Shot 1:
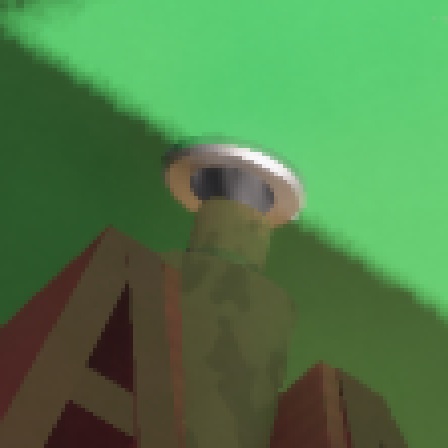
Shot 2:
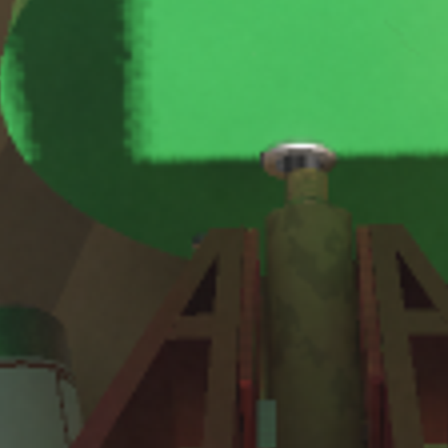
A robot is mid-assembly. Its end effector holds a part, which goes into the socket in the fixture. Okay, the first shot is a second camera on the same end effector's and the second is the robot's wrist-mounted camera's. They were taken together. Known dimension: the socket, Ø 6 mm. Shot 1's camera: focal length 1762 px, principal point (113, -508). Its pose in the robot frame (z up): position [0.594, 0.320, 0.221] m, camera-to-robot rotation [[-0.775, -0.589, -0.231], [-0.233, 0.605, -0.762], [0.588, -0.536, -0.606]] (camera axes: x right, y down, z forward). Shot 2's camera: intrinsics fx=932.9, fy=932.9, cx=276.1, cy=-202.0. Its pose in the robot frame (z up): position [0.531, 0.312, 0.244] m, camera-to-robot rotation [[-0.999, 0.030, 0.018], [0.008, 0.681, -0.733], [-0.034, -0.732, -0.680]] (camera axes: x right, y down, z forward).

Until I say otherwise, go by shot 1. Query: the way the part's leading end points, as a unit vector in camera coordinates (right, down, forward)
[0.28, -0.65, 0.70]

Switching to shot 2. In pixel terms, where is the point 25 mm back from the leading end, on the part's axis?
(315, 405)

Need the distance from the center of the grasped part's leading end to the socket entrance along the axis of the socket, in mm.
1.2 mm

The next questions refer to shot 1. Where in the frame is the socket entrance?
(232, 191)

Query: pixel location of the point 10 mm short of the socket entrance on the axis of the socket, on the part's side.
(203, 332)

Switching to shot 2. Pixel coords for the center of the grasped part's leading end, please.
(306, 175)

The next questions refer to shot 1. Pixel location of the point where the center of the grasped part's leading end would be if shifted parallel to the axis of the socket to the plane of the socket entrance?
(238, 201)

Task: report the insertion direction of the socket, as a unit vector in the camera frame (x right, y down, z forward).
[0.23, -0.60, 0.76]

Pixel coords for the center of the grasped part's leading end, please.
(235, 217)

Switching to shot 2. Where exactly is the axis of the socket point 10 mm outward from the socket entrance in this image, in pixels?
(300, 244)

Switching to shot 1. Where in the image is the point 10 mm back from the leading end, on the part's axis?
(199, 363)

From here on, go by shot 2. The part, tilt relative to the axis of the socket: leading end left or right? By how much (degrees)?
0°

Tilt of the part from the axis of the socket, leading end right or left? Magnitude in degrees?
0°

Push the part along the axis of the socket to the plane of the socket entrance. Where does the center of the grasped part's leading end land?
(306, 166)

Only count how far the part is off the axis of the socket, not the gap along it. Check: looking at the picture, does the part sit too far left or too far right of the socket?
Too far right

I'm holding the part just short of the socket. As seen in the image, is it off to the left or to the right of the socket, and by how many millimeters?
To the right, 1.0 mm

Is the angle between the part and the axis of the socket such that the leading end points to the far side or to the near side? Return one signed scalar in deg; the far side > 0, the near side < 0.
-5

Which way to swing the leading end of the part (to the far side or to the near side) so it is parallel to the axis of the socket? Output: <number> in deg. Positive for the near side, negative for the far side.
-5

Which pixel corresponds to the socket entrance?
(298, 164)
